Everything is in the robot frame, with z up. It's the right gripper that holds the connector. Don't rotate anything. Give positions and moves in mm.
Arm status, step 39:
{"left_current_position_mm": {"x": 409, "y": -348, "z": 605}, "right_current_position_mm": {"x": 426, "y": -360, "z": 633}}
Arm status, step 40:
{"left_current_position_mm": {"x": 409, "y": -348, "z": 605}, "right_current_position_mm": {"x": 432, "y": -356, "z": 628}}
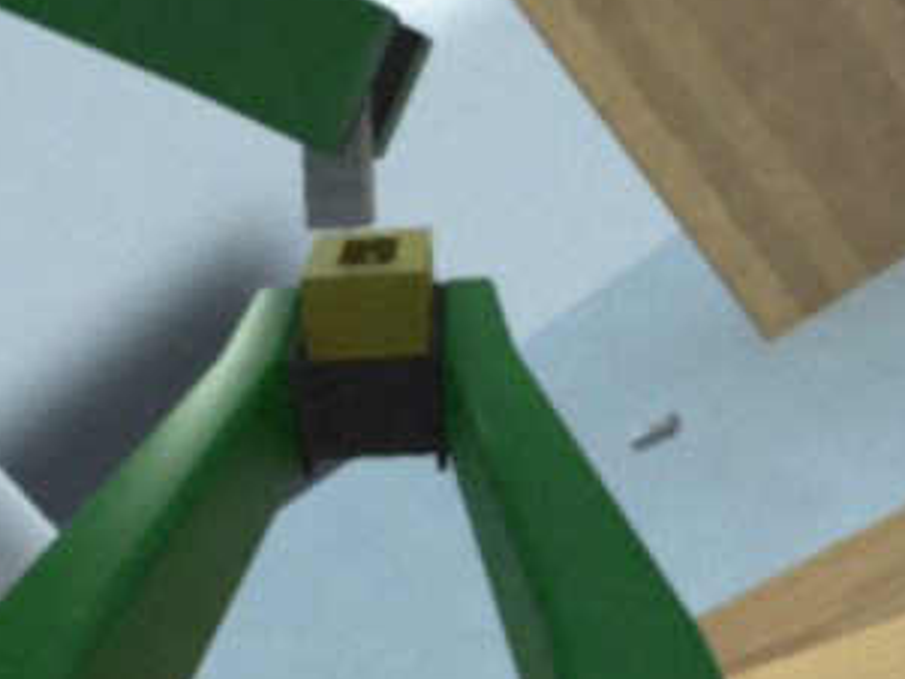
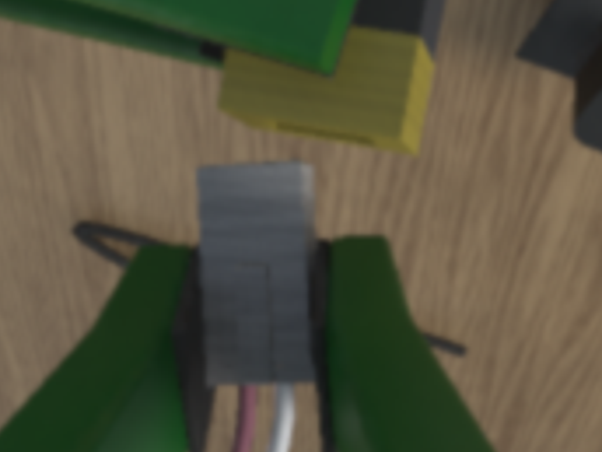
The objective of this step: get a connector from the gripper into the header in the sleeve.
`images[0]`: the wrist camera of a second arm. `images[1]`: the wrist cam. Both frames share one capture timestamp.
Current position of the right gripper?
{"x": 432, "y": -356, "z": 628}
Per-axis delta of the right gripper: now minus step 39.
{"x": 6, "y": 4, "z": -5}
